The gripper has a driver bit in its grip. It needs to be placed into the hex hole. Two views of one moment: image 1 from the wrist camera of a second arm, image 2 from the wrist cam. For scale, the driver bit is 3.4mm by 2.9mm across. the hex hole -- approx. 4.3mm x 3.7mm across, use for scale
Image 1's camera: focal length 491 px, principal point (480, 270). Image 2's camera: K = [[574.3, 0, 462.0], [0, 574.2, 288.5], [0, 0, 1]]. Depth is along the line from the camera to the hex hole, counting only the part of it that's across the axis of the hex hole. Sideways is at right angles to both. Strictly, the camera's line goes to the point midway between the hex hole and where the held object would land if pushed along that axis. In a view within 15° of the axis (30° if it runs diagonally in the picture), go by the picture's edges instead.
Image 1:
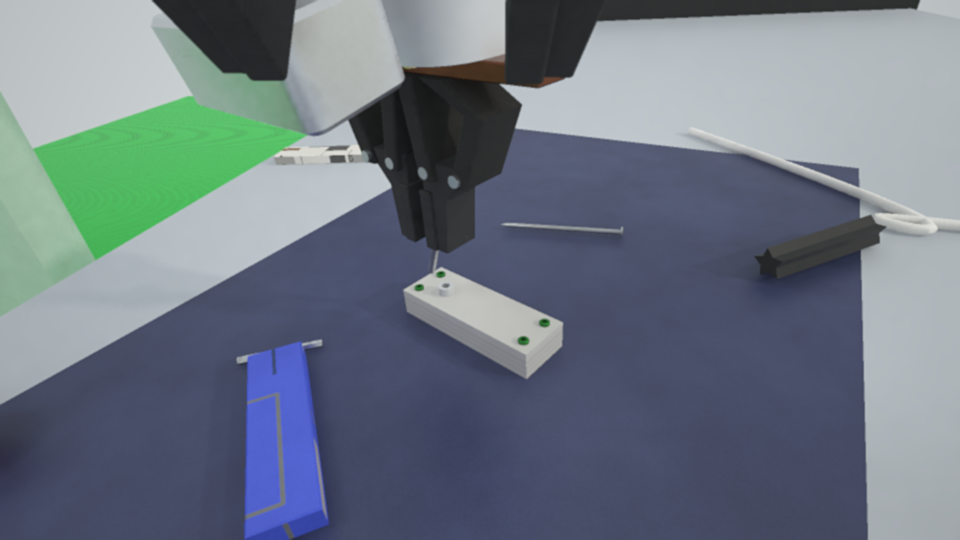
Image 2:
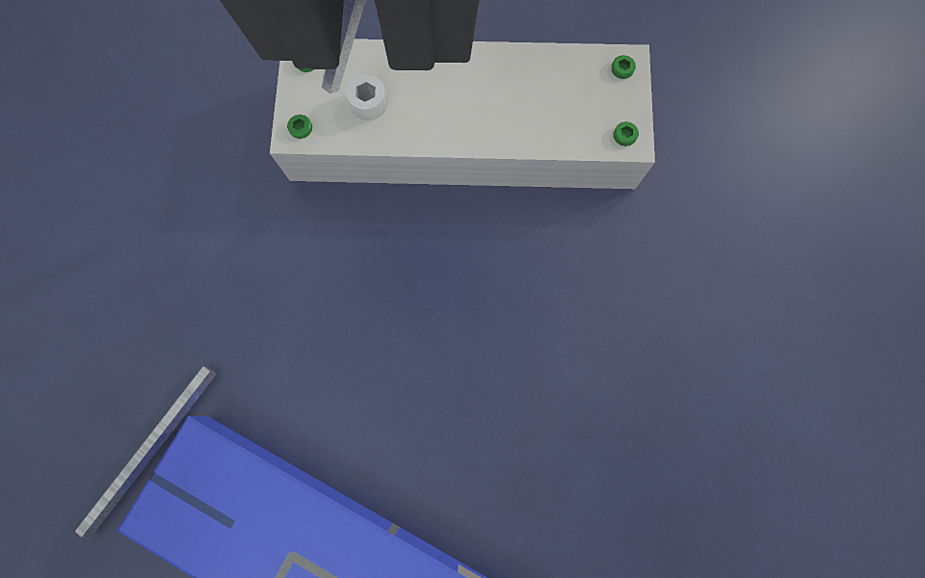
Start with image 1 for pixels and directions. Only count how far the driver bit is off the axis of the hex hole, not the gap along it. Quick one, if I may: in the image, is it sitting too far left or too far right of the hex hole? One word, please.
left
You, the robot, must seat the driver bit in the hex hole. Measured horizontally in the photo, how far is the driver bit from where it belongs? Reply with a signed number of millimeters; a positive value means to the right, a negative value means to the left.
-5.8 mm
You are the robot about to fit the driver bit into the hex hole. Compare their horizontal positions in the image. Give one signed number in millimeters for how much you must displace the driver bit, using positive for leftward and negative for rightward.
-5.8 mm
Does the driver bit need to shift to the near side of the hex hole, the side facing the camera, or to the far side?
near
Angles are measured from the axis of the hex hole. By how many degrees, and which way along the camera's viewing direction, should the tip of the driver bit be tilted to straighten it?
17° toward the camera
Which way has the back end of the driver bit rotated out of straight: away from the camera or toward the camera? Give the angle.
Toward the camera, 17°
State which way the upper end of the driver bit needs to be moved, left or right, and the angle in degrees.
Left, 12 degrees
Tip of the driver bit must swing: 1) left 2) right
2
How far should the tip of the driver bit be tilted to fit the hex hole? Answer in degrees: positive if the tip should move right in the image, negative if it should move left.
+12°
